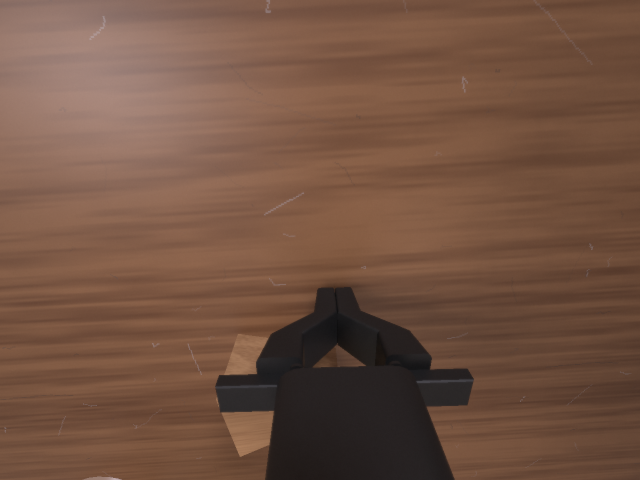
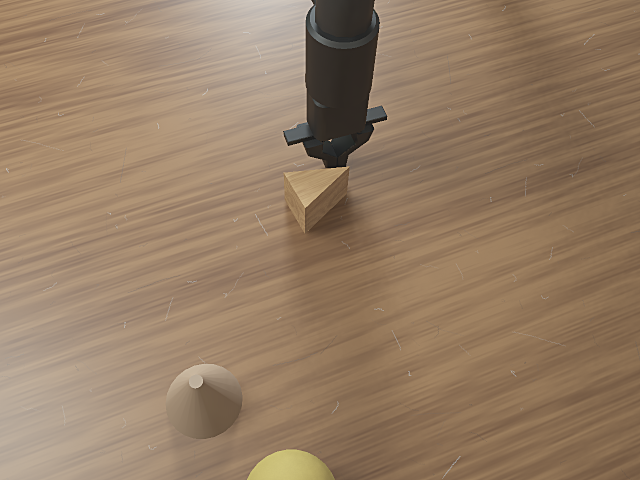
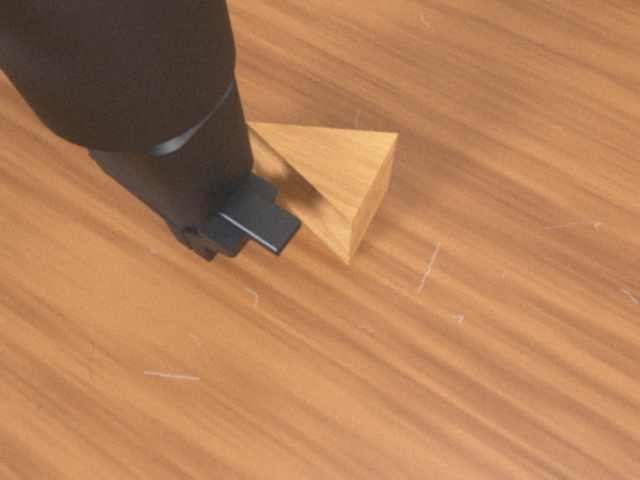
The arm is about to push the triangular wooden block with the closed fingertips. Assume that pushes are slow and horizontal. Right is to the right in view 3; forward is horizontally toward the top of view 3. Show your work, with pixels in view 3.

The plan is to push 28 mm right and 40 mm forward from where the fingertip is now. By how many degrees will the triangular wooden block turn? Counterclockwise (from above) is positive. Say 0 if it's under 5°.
Center of mass: (330, 185)
Path: (208, 231) to (278, 148)
Looking along the push, its line passes 35 mm left of the center of mass.
Pushing on the left turns it clockwise.
Answer: -56
